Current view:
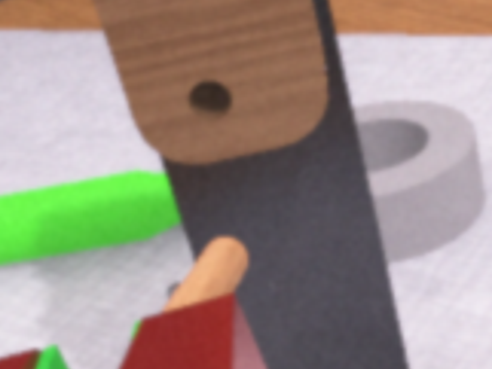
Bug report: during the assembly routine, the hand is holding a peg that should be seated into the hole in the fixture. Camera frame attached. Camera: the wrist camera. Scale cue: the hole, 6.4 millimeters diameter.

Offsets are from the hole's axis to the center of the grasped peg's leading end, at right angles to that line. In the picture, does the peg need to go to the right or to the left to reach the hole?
It needs to go to the left.

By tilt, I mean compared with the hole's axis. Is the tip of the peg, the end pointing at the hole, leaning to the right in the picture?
Yes

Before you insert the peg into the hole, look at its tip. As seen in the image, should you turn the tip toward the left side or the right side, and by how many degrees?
The left side, 11 degrees

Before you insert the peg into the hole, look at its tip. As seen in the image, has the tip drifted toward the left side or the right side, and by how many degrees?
The right side, 11 degrees

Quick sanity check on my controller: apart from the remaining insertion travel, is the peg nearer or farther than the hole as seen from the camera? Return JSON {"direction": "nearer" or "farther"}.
{"direction": "nearer"}

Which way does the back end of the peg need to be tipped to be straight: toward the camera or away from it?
The back end needs to be tipped away from the camera.

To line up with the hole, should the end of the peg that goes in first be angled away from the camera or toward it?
toward

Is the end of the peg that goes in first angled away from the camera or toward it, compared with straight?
away
